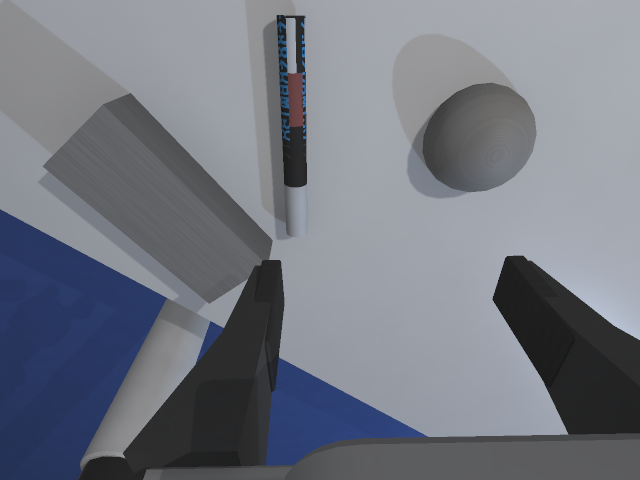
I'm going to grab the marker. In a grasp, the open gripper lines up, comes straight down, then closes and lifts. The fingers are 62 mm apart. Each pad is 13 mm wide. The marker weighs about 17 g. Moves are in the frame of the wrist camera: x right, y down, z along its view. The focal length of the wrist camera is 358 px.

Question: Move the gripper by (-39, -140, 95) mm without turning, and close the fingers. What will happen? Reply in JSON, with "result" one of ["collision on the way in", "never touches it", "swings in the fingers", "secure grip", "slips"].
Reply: {"result": "secure grip"}

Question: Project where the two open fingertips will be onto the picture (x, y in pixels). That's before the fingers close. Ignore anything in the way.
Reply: (229, 9) and (341, 7)

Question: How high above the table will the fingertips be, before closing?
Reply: 7 mm

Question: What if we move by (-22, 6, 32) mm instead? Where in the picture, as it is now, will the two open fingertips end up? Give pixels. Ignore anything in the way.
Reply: (233, 287) and (398, 284)

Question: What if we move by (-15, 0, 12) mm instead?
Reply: (239, 277) and (431, 274)
